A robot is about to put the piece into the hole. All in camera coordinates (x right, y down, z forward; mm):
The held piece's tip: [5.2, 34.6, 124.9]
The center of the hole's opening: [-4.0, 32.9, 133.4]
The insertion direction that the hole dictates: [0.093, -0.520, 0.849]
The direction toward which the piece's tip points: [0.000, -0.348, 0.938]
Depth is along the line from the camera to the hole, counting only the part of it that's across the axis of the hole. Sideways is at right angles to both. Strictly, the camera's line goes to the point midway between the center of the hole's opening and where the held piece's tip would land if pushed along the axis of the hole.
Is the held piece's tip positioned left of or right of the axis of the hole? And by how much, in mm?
Right, 9.6 mm
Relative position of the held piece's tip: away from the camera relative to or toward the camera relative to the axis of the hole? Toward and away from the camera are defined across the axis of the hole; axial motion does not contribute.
Toward
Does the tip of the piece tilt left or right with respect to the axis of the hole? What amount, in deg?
Left, 4.3°
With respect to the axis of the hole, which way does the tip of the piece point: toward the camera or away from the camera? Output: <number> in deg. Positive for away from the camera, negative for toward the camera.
+11.6
